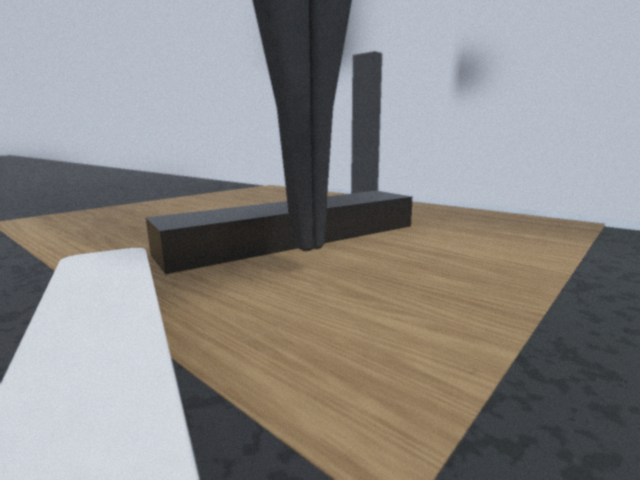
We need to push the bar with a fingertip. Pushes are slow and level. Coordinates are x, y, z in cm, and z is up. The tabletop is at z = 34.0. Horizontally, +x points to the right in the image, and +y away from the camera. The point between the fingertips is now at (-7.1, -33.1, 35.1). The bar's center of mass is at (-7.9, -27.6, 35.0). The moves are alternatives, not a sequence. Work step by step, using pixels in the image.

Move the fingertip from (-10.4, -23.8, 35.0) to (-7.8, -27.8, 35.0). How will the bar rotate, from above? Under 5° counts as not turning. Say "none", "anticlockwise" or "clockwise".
Center of mass: (296, 222)
Path: (262, 209) to (298, 222)
The line of the push goes through the center of mass.
That leaves almost no lever to turn it.
Answer: none

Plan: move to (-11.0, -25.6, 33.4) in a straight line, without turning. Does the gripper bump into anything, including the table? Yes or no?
Path of the gripper's tip: (307, 247) to (251, 241)
Height above the table: 1.1 cm to -0.6 cm
After 2.8 cm, a finger hits the bar at (285, 213).
Answer: Yes

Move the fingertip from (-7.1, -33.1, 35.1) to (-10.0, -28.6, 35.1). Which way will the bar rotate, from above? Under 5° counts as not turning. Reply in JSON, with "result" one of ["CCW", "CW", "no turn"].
Center of mass: (296, 222)
Path: (307, 247) to (256, 224)
Looking along the push, its line passes 2.3 cm left of the center of mass.
Pushing on the left turns it clockwise.
Answer: {"result": "CW"}
